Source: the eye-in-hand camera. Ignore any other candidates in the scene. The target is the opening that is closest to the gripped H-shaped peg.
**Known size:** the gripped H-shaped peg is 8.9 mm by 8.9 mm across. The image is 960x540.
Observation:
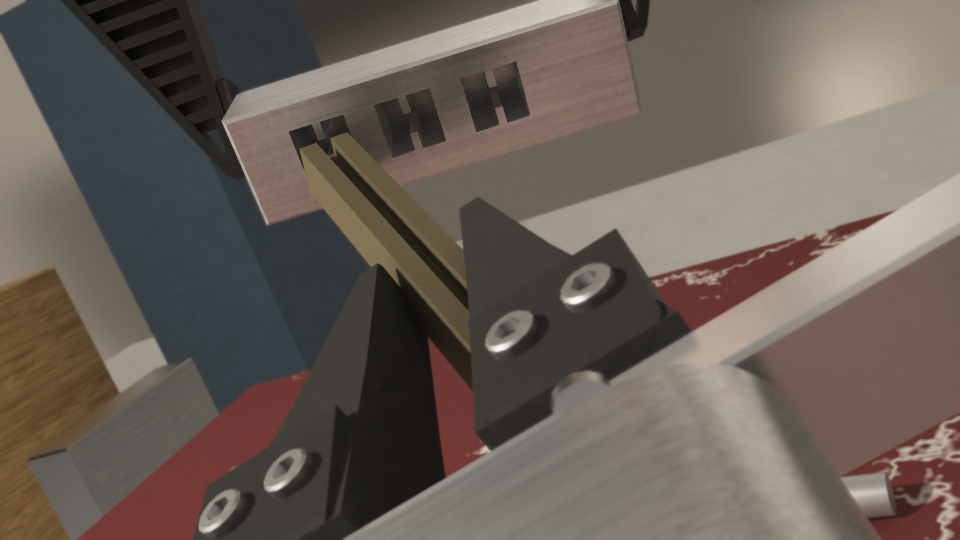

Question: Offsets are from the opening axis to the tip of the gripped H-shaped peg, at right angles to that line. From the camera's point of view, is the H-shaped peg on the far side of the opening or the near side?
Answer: The far side
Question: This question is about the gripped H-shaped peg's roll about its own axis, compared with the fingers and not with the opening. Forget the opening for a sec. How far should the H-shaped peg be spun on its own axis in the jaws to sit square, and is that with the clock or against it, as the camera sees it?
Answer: 28.2 degrees against the clock
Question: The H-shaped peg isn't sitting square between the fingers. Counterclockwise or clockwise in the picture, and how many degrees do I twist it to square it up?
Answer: Counterclockwise, 28.2°
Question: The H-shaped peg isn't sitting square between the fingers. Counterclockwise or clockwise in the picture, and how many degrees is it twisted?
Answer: Clockwise, 28.2°
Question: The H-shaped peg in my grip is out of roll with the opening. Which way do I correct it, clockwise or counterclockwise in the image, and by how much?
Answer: Counterclockwise, by 7.3°.
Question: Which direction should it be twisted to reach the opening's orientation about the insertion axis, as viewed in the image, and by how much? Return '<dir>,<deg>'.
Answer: counterclockwise,7.3
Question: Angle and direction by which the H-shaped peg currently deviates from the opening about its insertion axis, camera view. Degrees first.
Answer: 7.3° clockwise
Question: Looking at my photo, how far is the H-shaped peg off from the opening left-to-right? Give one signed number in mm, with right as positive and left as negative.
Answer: +0.9 mm
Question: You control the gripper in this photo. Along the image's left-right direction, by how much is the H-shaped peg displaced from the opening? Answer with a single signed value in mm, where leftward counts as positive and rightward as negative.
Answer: -0.9 mm
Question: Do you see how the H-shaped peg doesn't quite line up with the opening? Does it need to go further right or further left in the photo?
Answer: It needs to go further left.
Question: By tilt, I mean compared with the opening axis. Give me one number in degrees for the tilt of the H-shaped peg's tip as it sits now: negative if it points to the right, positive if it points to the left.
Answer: +26.0°
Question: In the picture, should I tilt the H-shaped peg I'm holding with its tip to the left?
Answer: No
